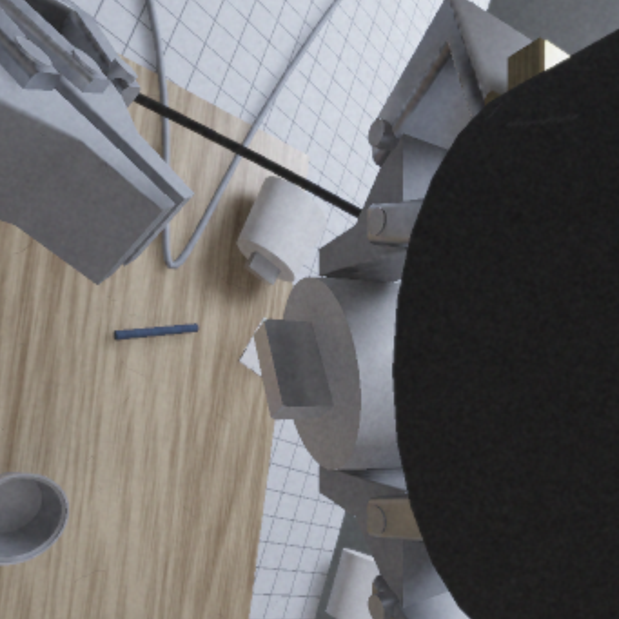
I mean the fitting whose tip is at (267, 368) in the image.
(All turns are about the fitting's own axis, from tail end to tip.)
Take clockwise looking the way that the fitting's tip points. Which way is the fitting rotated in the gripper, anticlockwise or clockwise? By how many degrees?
Clockwise, 28°

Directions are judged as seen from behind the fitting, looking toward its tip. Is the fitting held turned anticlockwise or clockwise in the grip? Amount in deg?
Clockwise, 28°
